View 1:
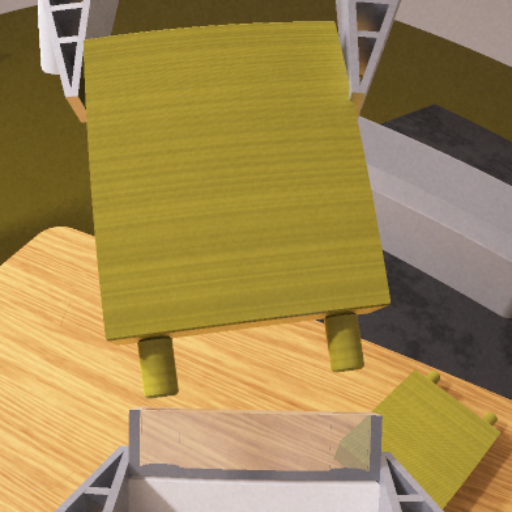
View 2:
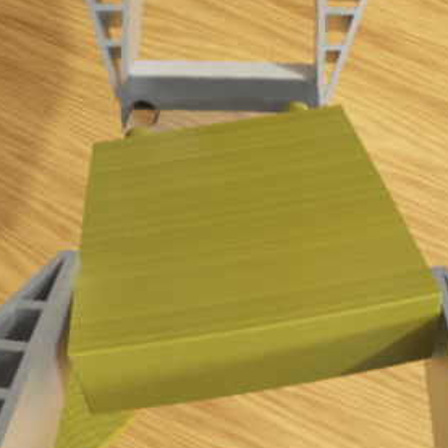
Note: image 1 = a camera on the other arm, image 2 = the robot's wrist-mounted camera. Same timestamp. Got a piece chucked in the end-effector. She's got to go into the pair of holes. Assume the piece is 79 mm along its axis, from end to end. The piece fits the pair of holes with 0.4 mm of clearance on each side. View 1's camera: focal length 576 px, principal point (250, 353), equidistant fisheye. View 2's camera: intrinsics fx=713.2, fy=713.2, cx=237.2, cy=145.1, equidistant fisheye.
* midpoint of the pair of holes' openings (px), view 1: (255, 411)
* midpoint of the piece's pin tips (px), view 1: (256, 383)
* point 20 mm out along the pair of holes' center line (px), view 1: (257, 313)
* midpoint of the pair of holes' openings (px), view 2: (218, 116)
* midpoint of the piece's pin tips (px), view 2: (216, 126)
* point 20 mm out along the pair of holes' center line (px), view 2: (212, 155)
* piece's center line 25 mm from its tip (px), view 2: (226, 179)
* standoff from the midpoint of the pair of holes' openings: 0.57 cm
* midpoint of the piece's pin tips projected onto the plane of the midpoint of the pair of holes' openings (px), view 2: (218, 116)
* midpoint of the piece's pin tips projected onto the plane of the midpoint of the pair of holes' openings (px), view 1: (256, 411)

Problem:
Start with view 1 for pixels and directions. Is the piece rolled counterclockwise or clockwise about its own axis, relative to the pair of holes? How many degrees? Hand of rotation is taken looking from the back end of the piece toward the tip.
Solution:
7° counterclockwise

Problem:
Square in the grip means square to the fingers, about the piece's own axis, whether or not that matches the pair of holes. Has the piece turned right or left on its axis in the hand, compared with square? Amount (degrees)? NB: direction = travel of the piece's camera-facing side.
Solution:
8° right

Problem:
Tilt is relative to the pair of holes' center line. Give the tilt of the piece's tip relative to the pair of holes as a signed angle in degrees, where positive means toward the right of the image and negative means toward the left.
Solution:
+9°

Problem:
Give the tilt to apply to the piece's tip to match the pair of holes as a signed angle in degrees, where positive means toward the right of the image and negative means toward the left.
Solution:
-9°

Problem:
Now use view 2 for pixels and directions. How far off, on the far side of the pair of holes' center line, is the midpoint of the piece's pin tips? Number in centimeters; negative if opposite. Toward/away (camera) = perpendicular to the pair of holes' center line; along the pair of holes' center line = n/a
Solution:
0.00
